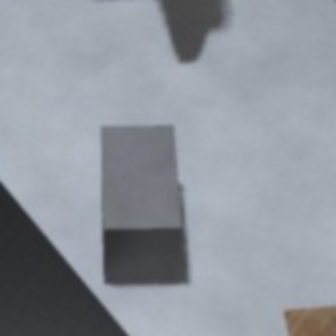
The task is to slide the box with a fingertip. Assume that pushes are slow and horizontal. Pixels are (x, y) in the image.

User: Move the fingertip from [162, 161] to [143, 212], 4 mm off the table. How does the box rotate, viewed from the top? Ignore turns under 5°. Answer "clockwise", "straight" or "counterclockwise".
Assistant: straight
